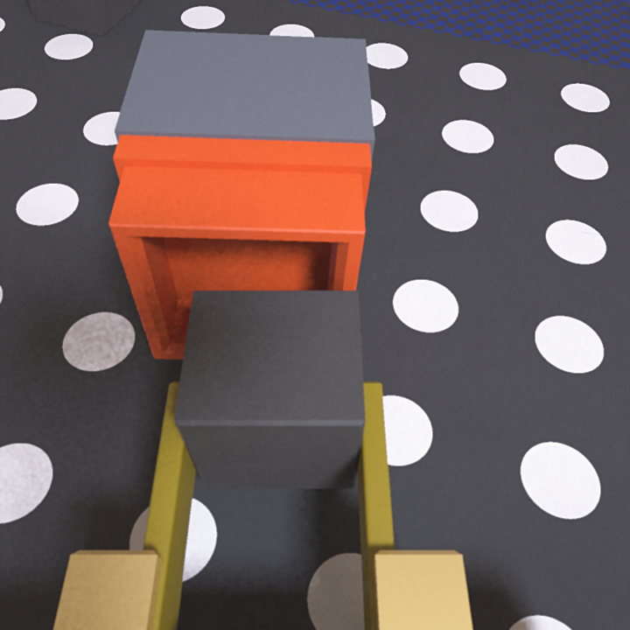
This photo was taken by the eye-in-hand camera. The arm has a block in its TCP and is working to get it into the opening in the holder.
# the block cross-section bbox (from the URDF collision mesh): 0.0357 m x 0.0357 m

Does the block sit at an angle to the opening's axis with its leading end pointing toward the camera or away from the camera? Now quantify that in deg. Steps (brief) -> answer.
If it were straight, the block would be seen about 56° from end-on
It's seen about 56° from end-on
Its tail end leans 56 - 56 = 0°
=> 0 degrees
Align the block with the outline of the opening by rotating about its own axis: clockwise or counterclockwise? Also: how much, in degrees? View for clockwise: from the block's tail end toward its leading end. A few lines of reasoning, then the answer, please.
Across its leading end, its midline runs from (209, 333) to (350, 333)
Matched to the opening, that would run from (208, 332) to (350, 335)
So it's rolled about 2° counterclockwise
=> clockwise, 2 degrees
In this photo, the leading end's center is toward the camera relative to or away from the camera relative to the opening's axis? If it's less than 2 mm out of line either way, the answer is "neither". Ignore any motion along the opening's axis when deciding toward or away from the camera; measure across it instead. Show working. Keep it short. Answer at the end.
Leading end at (279, 333), opening at (244, 305)
Gap along the axis ≈ 2.8 mm
Pushed straight in, it lands at (280, 324)
Its miss has a component of 16.9 px away from the camera
Scale that way ≈ 2.43 px/mm
Offset = 16.9 / 2.43 = 7.0 mm
=> away
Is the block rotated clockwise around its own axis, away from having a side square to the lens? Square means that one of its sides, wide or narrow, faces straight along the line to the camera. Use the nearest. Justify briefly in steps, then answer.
Across its leading end, its midline runs from (209, 333) to (350, 333)
Square to the camera, that would run from (208, 331) to (350, 336)
So it's rolled about 4° counterclockwise
=> no
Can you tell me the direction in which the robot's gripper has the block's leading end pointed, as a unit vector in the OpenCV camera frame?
[0.00, -0.81, 0.58]
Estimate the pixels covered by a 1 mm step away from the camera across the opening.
2.5
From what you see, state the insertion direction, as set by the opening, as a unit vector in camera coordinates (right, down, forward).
[0.00, -0.81, 0.58]
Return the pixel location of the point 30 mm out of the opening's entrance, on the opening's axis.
(234, 423)
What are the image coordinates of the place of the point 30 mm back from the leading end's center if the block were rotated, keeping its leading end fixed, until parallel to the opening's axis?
(275, 451)
